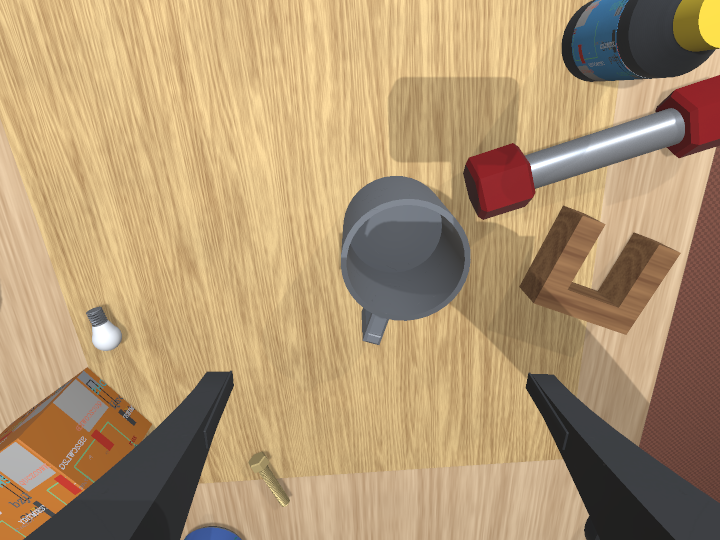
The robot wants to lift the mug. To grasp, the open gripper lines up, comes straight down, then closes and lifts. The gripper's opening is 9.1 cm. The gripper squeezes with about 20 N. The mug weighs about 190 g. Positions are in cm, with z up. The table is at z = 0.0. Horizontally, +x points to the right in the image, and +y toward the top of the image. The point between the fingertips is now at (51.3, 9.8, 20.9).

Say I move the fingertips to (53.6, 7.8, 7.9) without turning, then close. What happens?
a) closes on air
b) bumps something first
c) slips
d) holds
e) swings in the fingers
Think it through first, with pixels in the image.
Open fingertips: (329, 275) and (480, 277)
Their height above the table: 7.9 cm
Way in: clear.
Between the pads: nothing. They close 0.2 cm short of it.
Answer: a
